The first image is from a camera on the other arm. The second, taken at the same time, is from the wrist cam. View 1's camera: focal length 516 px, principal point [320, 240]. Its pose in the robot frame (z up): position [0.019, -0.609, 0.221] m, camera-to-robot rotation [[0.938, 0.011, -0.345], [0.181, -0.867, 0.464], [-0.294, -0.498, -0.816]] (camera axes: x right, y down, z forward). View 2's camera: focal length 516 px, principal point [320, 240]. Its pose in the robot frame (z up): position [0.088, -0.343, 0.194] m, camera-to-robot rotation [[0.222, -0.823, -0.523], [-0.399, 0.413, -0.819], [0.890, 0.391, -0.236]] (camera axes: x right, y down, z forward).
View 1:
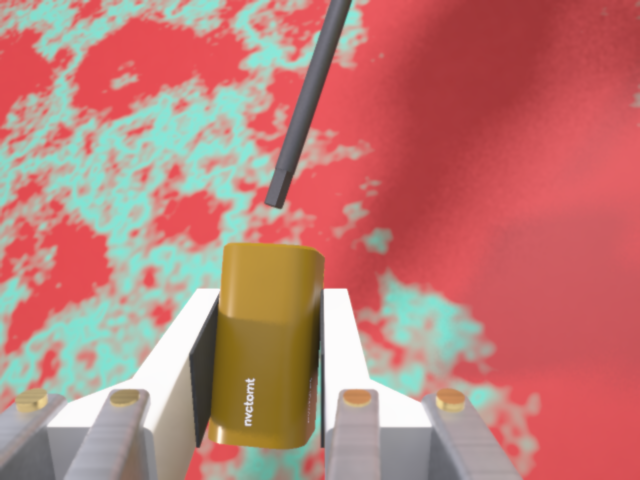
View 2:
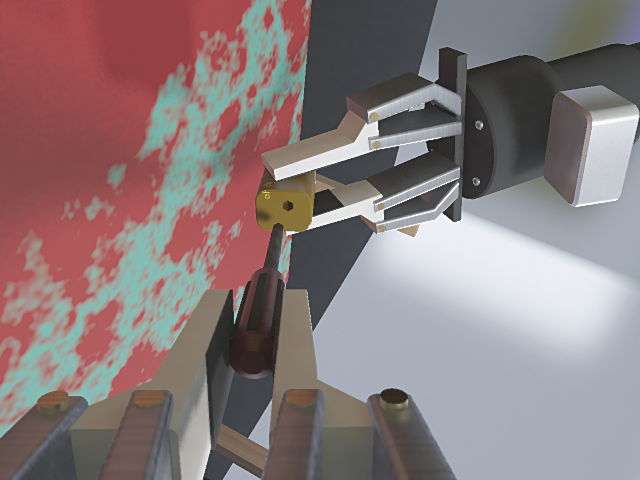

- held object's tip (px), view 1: [272, 206]
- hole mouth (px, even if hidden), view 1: [288, 249]
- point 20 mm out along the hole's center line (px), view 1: [293, 173]
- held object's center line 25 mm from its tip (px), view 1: [302, 118]
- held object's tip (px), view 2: [278, 227]
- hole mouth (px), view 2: [287, 206]
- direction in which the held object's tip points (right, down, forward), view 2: [-0.03, -0.28, 0.96]
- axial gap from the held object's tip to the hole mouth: 11.6 mm
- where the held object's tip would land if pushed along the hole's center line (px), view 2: [280, 216]
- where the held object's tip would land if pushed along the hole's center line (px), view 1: [269, 249]
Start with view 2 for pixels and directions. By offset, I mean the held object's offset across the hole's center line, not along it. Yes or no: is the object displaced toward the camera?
No
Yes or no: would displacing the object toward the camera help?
Yes
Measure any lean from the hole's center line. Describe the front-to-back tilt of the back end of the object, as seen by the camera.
Leaning toward the camera
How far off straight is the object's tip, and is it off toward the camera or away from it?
16°, away from the camera
